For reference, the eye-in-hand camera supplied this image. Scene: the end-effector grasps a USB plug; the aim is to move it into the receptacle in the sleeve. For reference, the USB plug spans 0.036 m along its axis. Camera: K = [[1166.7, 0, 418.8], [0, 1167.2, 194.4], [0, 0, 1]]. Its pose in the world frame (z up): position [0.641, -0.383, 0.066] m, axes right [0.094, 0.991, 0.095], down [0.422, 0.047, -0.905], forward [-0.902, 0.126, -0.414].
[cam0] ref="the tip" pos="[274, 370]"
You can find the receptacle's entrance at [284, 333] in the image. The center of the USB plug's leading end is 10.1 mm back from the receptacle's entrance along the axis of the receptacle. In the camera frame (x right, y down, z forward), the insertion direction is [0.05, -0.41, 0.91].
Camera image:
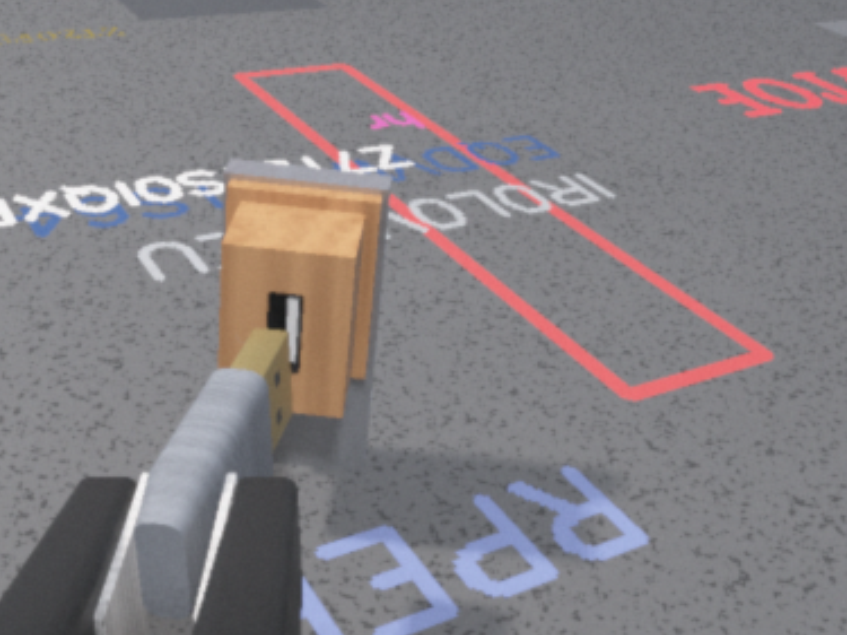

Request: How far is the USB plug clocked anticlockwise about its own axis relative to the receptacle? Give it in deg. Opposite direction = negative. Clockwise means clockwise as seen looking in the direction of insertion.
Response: 5

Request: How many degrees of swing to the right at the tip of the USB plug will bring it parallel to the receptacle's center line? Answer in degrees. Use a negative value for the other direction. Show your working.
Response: Tip at [274, 370]
30 mm back along its center line: [187, 527]
If it were straight, that would be at [225, 533]
The difference has a component of 38.3 px to the left
At about 9.95 px/mm, that's 38.3 / 9.95 = 3.8 mm
Its tail end leans asin(3.8 / 30) = 7° that way, so its tip points to the right
Answer: -7

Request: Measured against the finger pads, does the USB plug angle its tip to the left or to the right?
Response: right

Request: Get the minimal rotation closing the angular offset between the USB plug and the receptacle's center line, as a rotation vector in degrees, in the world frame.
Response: [0, 0, 8]

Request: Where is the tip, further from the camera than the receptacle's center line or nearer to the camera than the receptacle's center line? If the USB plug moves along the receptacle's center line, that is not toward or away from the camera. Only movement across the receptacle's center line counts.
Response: nearer

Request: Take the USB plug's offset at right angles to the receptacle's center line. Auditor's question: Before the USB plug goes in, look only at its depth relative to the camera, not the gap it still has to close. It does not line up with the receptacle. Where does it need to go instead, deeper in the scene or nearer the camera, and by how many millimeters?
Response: Deeper in the scene, 0.8 mm

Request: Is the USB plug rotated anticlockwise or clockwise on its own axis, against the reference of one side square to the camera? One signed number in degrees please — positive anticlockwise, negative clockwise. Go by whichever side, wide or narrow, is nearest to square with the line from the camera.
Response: 27

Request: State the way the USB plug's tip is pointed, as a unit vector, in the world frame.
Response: [-0.96, 0.27, 0.00]

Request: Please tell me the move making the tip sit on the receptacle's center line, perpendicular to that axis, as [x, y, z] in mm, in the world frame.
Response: [0.0, -0.3, -0.8]

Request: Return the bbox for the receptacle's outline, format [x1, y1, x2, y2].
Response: [264, 291, 304, 374]

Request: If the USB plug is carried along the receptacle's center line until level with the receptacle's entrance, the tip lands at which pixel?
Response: [286, 328]

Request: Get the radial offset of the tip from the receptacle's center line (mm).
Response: 0.8 mm
